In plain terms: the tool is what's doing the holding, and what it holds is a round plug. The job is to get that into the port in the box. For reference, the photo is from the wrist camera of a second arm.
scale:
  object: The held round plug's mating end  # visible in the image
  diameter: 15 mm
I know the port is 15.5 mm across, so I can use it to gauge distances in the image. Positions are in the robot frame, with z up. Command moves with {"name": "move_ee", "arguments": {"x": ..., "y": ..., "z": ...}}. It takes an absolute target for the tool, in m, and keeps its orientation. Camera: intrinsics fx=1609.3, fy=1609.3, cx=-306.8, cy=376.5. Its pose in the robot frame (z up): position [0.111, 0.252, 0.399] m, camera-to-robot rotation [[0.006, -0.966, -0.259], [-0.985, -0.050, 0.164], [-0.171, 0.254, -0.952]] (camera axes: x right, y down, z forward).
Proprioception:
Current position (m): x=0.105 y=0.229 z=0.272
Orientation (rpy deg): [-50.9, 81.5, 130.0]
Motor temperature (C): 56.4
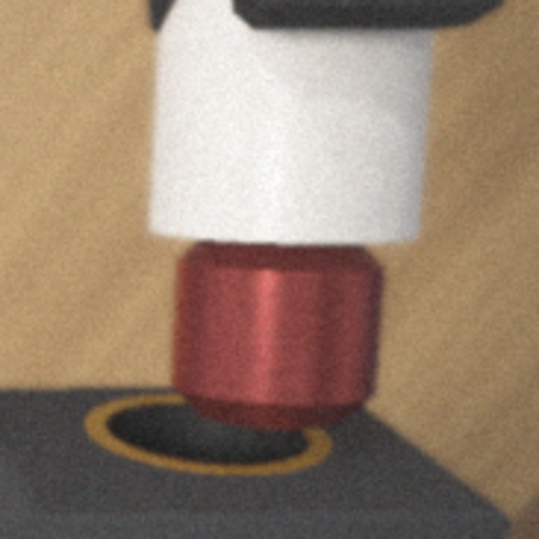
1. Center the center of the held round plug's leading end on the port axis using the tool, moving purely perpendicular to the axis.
{"name": "move_ee", "arguments": {"x": 0.105, "y": 0.233, "z": 0.270}}
